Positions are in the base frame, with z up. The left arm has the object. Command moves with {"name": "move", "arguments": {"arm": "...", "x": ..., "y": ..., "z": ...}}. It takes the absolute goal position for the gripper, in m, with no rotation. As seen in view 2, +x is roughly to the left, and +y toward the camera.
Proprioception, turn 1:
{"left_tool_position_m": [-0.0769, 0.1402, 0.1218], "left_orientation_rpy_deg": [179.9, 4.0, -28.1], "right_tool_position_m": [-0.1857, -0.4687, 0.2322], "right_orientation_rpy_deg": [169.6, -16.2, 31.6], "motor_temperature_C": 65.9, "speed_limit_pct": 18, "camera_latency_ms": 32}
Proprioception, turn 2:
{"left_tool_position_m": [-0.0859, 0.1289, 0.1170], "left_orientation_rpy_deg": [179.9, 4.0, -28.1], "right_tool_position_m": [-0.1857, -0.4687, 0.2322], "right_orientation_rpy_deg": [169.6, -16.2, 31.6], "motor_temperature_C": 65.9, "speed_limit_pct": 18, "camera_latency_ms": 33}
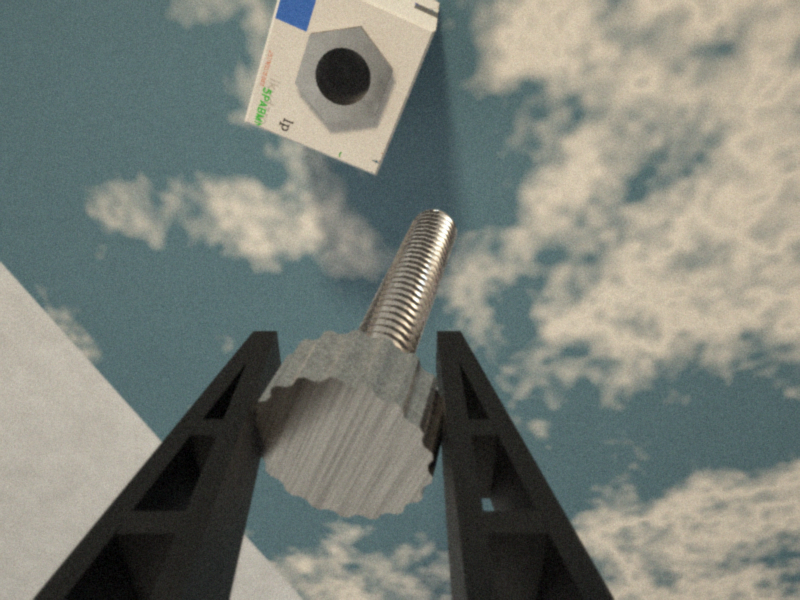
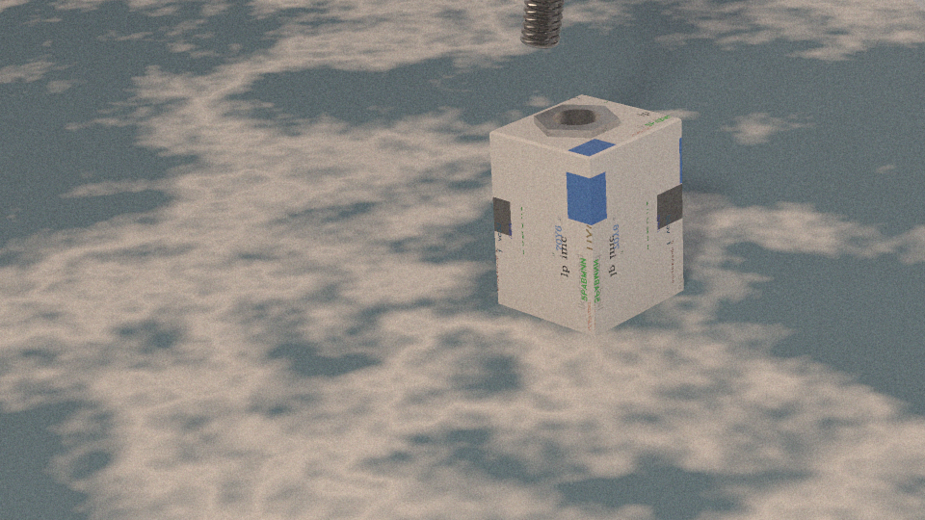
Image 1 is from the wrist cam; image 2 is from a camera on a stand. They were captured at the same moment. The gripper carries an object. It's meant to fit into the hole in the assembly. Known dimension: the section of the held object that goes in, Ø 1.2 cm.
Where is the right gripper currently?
[-0.1857, -0.4687, 0.2322]

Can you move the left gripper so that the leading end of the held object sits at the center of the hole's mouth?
{"name": "move", "arguments": {"arm": "left", "x": -0.0898, "y": 0.1709, "z": 0.1076}}
